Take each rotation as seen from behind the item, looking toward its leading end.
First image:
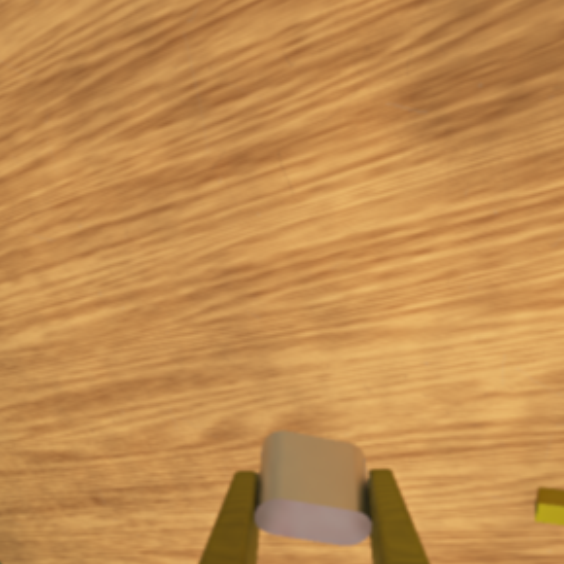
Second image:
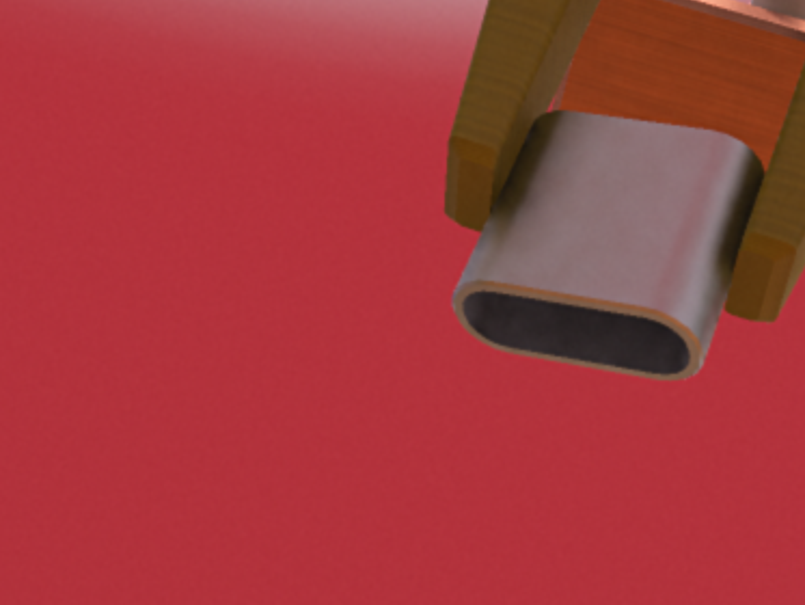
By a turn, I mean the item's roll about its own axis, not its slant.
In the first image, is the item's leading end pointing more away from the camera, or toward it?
Away

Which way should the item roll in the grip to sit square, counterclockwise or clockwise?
Counterclockwise
